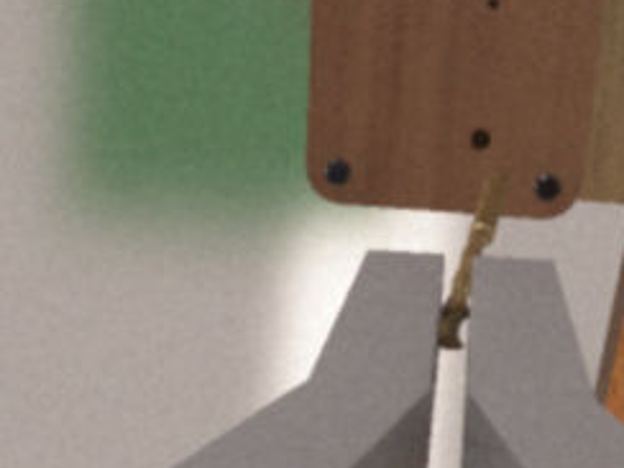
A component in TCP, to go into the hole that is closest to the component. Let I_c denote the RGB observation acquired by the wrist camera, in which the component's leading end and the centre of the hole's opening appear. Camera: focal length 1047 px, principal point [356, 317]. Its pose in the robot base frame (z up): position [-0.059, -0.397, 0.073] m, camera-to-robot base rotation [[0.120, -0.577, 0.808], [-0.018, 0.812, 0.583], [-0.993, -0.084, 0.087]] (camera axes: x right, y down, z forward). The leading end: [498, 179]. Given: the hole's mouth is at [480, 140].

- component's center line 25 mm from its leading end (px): [482, 232]
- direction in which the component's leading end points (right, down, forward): [0.20, -0.38, 0.90]
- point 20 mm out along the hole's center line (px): [481, 163]

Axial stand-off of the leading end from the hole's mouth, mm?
Can't tell exactly when looking along the axis: roughly 4 to 22 mm. A side view would help.

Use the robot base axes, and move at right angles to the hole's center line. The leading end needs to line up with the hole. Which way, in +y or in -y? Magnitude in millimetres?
2.7 mm -y

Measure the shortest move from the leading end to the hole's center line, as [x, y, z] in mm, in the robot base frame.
[0.8, -2.7, 2.8]

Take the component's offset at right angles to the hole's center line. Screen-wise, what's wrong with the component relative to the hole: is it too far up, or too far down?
It's too far down on the screen.

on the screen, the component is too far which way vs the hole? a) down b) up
a

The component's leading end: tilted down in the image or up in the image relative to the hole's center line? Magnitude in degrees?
4° up

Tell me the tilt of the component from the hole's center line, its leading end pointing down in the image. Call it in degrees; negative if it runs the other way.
-4

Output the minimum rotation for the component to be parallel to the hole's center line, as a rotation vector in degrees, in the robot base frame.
[2, -5, 4]

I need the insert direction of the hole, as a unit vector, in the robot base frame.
[0.96, 0.28, 0.00]
